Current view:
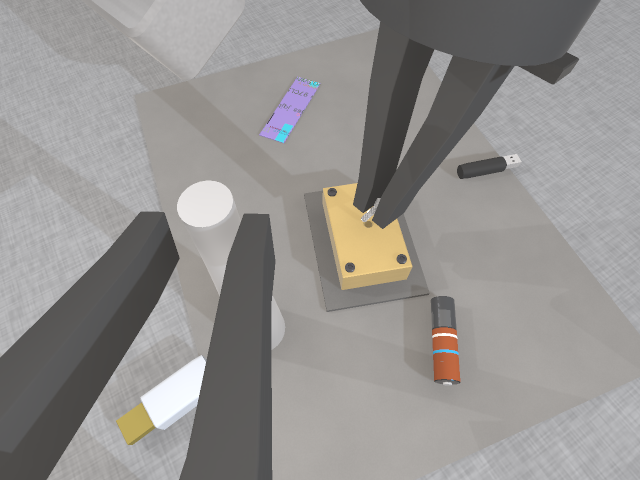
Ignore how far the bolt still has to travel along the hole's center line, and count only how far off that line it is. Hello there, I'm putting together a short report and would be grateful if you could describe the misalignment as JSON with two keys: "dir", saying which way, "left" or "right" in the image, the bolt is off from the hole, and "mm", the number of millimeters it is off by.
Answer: {"dir": "left", "mm": 3}
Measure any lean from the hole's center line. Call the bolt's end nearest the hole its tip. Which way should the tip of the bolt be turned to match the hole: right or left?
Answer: Right
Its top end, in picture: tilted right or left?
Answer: right
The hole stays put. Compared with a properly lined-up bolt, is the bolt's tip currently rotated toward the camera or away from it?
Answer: The tip is rotated 5° away from the camera.
